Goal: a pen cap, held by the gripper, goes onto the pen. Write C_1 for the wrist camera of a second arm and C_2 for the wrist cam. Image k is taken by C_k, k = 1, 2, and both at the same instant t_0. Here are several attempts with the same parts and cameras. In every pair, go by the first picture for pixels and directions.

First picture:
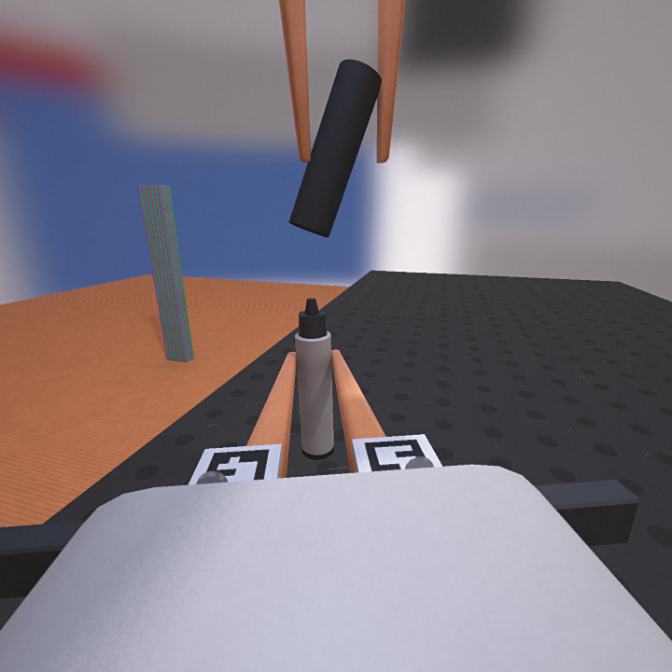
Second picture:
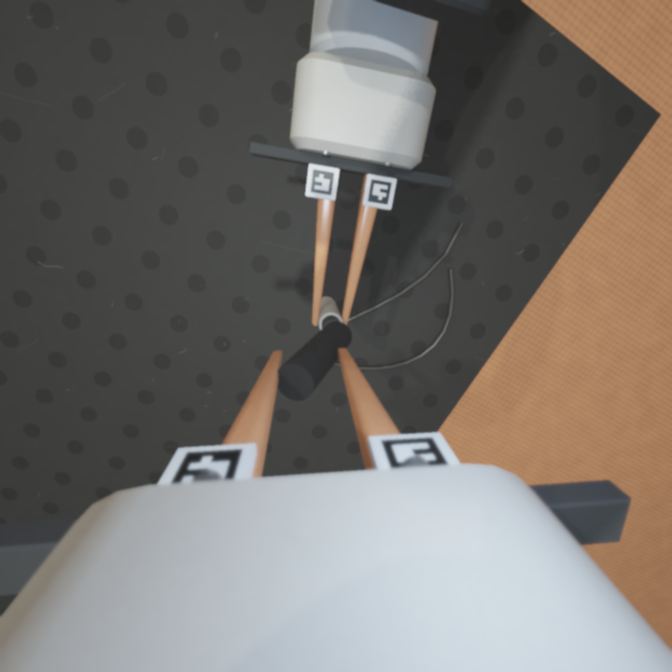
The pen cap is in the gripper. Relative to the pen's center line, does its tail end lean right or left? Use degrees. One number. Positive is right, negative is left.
21.6
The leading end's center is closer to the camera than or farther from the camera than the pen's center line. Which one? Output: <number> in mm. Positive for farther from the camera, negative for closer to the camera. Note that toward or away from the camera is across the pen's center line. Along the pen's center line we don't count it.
-6
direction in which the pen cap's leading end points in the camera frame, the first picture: [-0.34, 0.92, 0.19]

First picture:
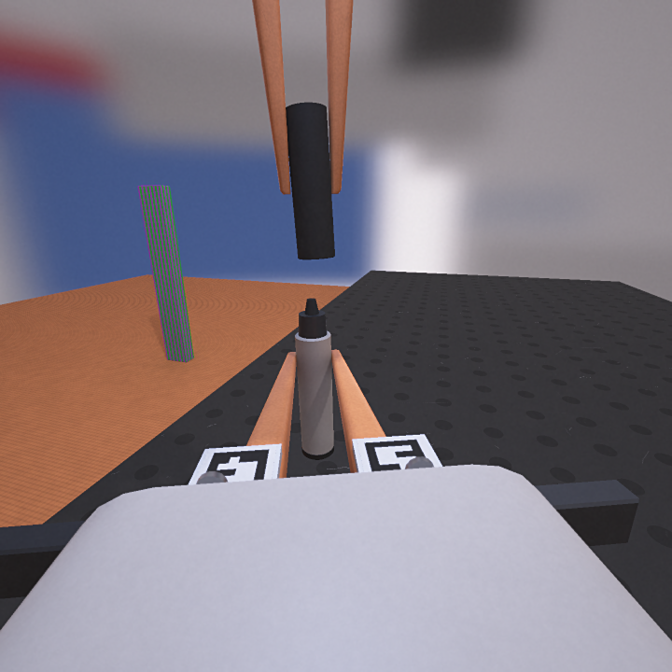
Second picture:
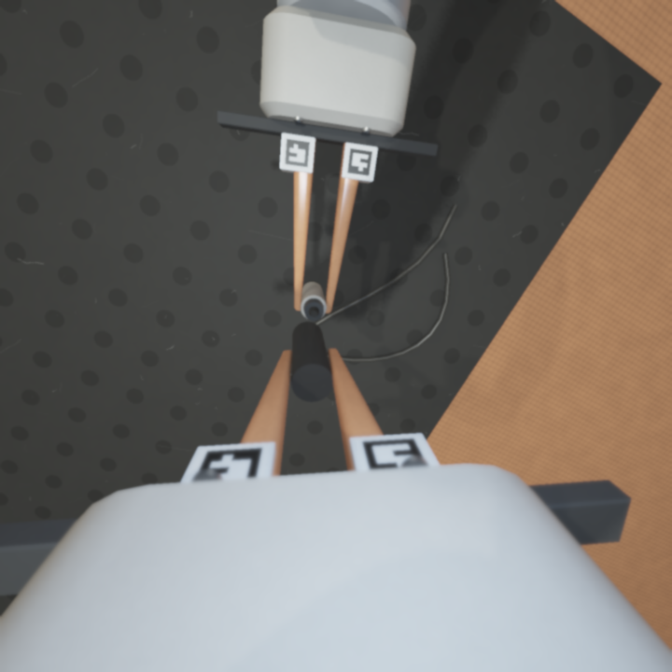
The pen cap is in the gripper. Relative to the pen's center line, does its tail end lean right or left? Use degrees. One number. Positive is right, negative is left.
-2.0
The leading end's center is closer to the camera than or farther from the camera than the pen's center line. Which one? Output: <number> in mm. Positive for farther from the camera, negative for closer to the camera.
8
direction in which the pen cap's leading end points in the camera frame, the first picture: [0.06, 0.95, 0.31]

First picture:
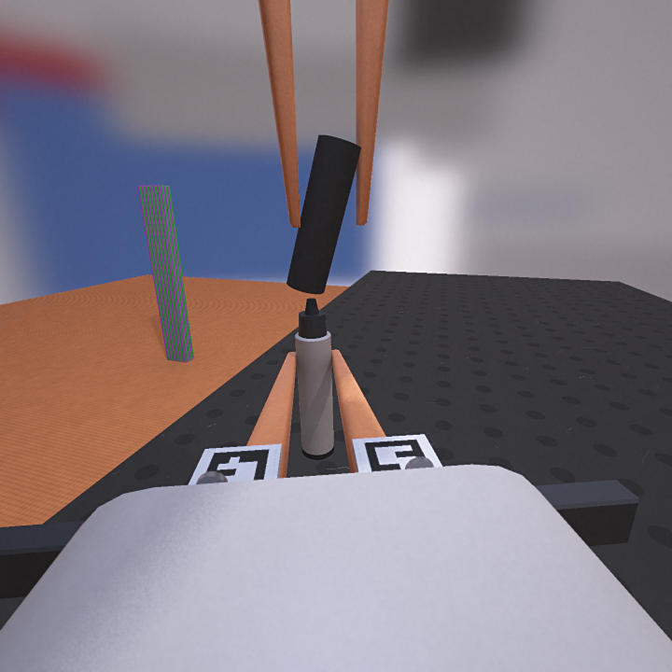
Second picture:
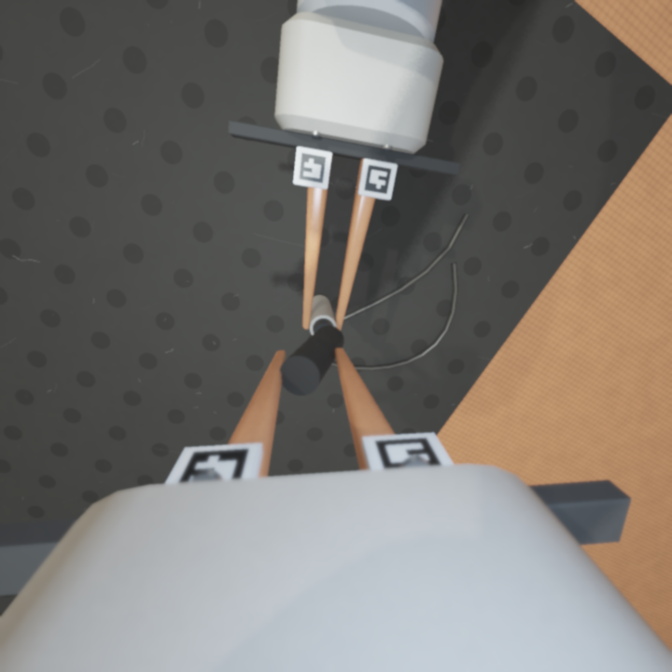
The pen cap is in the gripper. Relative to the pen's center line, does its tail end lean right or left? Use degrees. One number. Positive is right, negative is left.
15.9
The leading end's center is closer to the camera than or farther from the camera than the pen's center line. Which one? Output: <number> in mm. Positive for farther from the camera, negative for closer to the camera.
0
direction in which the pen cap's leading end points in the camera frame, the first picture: [-0.26, 0.90, 0.34]

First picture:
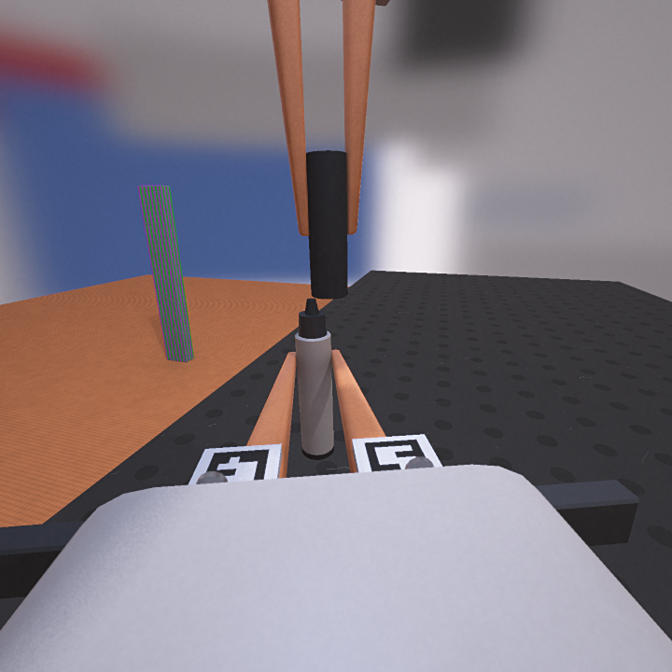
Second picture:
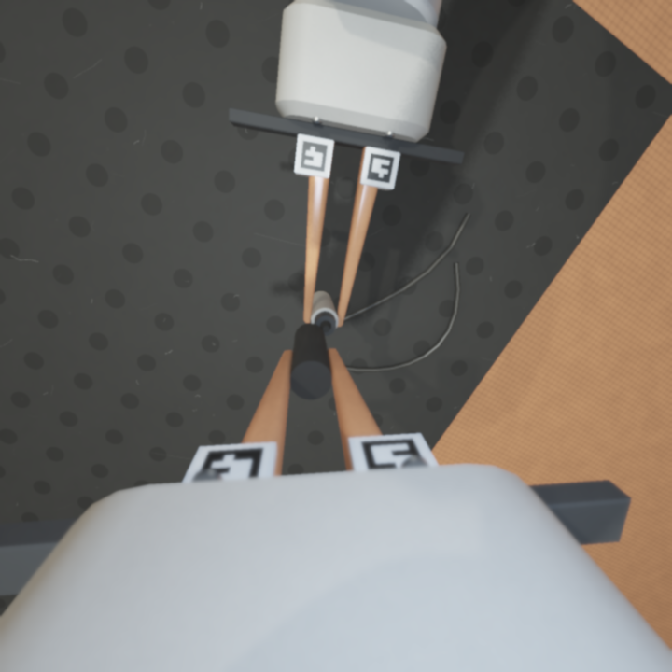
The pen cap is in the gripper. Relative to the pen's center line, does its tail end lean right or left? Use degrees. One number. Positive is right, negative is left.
0.0
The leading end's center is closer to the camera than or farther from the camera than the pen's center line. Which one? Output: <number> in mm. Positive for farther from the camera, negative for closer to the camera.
6
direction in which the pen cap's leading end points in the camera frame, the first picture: [0.02, 0.94, 0.34]

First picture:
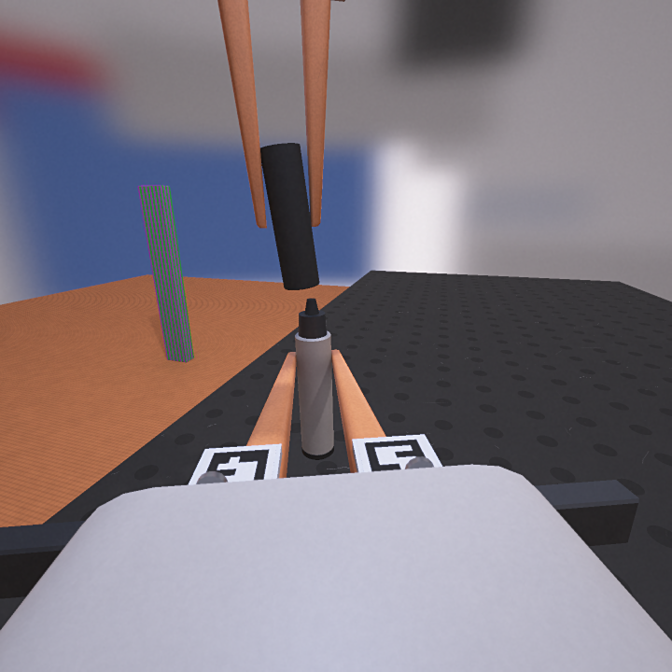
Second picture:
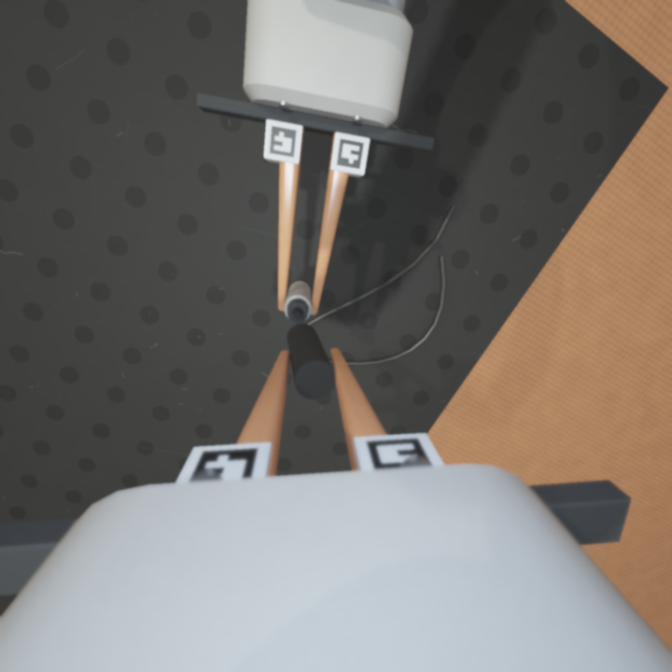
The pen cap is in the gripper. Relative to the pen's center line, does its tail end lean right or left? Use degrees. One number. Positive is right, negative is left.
-5.9
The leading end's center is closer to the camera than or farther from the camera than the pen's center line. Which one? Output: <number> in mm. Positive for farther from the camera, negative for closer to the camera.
11
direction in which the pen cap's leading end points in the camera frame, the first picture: [0.12, 0.93, 0.36]
